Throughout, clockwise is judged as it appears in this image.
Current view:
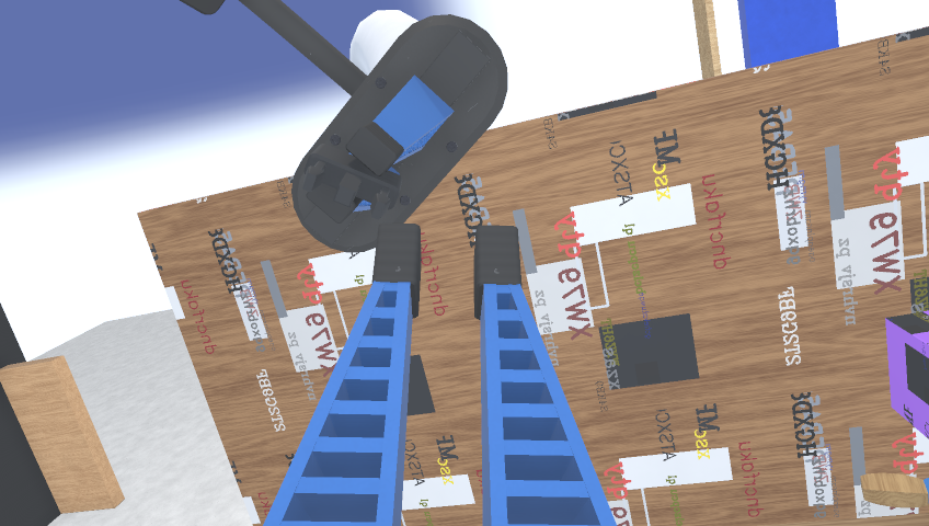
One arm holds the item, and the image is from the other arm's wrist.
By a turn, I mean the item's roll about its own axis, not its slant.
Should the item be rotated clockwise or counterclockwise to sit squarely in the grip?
clockwise
